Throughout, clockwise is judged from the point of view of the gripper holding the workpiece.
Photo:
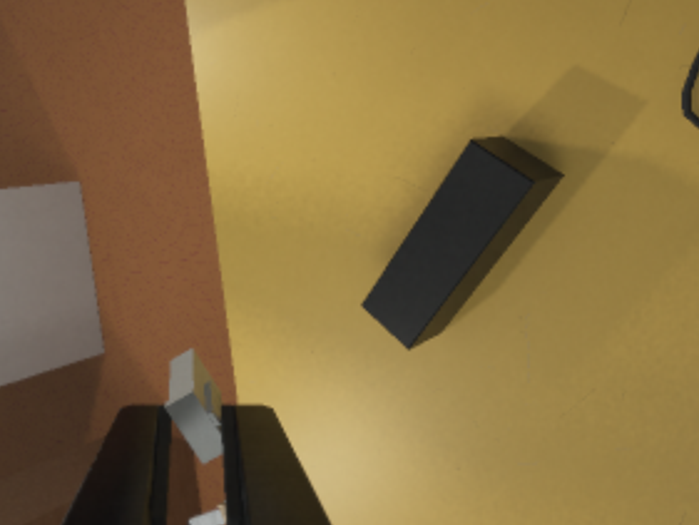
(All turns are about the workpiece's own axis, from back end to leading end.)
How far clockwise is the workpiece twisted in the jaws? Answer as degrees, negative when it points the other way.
-31
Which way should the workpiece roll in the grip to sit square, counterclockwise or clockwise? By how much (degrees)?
clockwise, 31 deg
